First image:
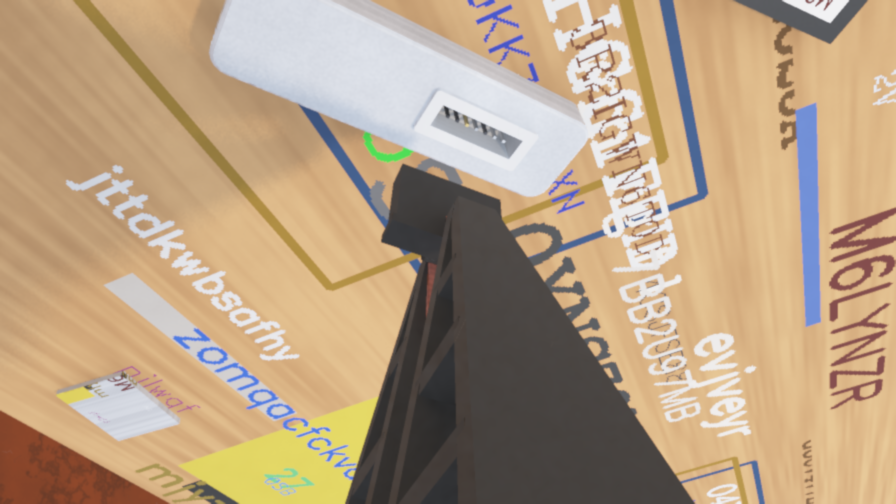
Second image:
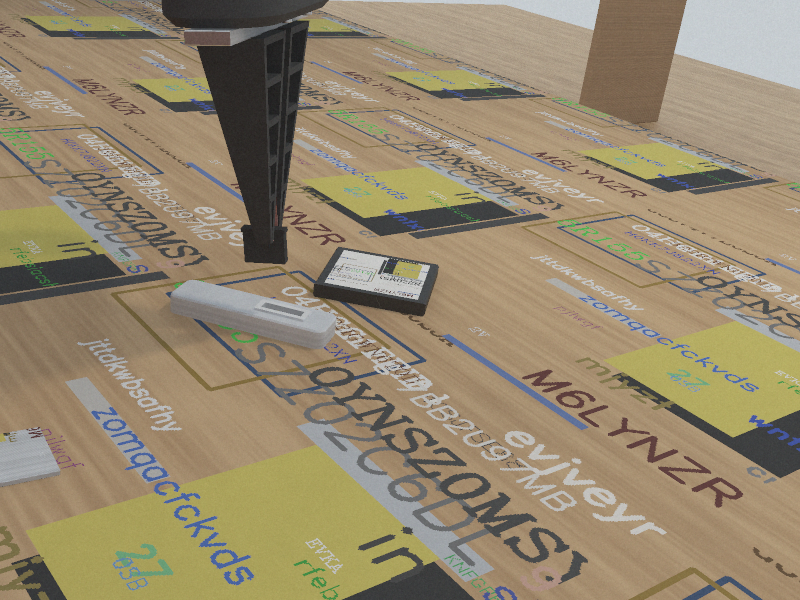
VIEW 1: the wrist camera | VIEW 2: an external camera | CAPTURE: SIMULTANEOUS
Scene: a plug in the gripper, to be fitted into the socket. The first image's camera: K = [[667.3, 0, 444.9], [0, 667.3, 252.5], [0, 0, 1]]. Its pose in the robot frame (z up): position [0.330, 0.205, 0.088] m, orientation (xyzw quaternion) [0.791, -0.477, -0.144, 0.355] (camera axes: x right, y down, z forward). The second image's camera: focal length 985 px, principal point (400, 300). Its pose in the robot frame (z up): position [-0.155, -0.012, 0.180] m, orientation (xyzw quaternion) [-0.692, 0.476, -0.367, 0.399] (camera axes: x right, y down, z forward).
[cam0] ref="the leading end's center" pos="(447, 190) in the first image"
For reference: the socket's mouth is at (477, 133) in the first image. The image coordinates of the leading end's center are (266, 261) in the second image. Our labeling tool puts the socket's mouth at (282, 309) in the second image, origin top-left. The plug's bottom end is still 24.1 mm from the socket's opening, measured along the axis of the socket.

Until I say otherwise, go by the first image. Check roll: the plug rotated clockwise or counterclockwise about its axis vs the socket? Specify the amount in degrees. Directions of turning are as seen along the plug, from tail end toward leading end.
6° counterclockwise

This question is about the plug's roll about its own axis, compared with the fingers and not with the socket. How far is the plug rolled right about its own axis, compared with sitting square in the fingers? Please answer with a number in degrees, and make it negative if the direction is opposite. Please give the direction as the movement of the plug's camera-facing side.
0

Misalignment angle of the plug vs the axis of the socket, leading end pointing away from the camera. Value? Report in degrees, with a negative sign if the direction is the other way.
+5

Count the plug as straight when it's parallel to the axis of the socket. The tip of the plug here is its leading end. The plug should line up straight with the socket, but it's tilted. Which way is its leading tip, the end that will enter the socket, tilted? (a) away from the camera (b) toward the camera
a

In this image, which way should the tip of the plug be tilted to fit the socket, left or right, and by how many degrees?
Left, 7 degrees

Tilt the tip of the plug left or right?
Left

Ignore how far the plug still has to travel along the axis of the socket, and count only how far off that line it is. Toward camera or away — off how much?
5.7 mm toward the camera.

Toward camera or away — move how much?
5.7 mm away from the camera.
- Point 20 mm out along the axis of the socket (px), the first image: (491, 189)
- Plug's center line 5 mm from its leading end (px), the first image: (446, 206)
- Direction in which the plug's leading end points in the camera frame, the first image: [0.02, -0.66, 0.75]
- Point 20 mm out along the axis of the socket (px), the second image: (286, 272)
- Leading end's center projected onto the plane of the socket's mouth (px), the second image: (263, 305)
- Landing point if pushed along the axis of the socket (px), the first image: (434, 121)
